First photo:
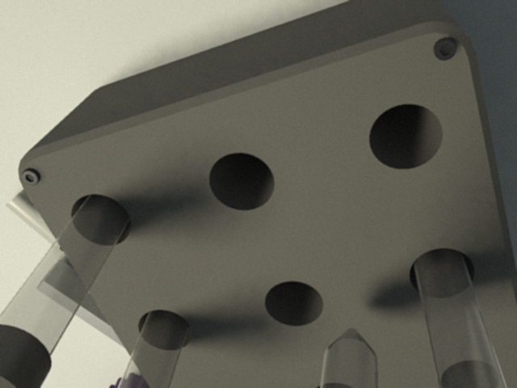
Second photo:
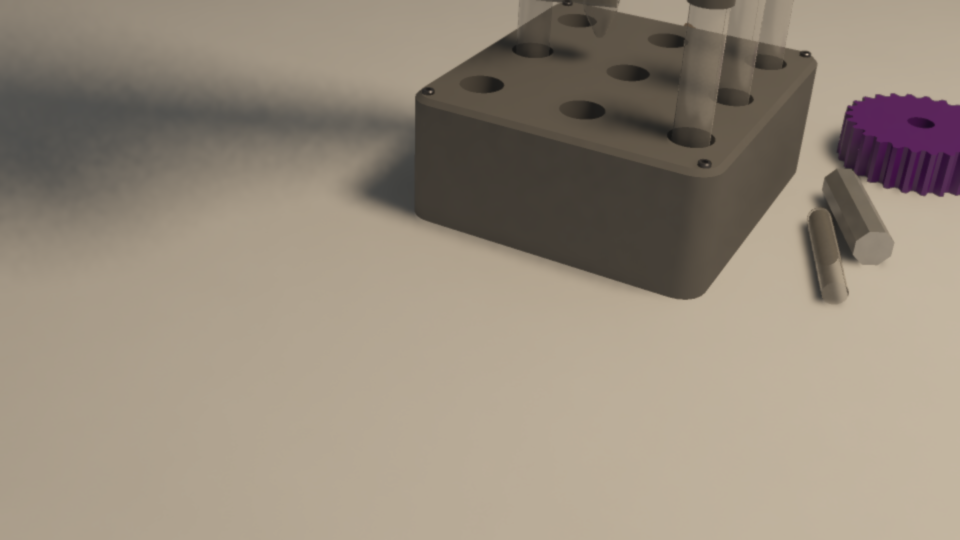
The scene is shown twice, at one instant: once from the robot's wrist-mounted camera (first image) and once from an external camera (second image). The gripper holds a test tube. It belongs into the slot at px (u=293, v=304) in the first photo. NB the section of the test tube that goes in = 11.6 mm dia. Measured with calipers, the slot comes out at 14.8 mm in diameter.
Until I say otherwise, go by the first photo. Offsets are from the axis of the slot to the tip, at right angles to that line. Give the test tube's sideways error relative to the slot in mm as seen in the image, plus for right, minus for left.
+14.2 mm
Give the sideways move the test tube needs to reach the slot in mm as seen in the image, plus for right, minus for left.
-14.2 mm
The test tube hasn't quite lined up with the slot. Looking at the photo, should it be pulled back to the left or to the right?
It should be pulled back to the left.
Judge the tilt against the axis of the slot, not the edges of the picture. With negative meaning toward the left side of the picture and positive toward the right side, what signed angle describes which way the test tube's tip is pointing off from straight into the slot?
+3.7°
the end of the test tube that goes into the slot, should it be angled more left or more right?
left
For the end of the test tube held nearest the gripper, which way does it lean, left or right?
left
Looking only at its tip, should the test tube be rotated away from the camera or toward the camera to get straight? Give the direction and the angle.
Toward the camera, 9.3°
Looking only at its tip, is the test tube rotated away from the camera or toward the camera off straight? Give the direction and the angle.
Away from the camera, 9.3°
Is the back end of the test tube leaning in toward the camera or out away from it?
toward
